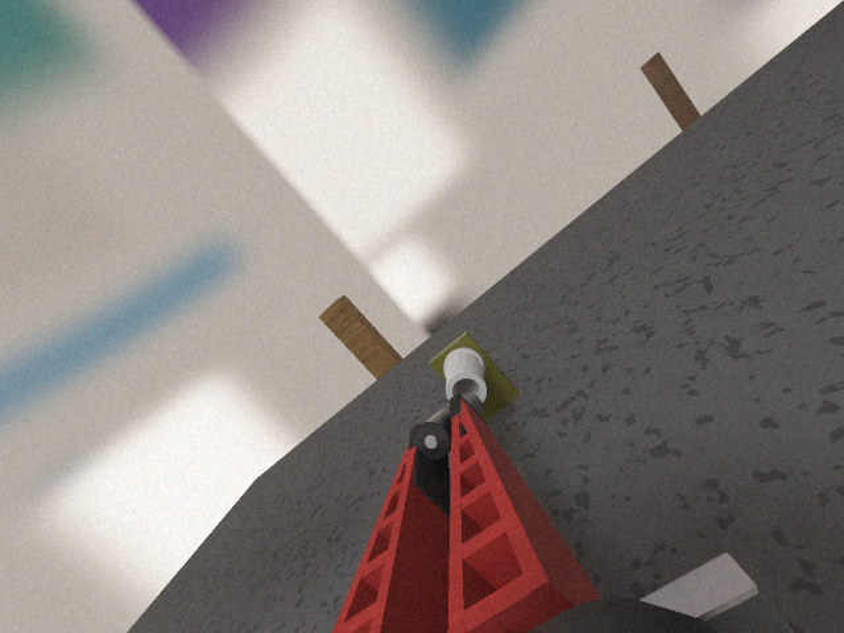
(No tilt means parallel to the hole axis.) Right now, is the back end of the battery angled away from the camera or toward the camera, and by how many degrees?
Toward the camera, 12 degrees
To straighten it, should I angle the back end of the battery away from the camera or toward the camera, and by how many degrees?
Away from the camera, 12 degrees
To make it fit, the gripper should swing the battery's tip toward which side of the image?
Left
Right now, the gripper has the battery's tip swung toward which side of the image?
Right
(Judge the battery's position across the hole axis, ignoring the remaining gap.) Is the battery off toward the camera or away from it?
away
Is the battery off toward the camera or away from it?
away
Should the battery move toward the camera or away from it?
toward
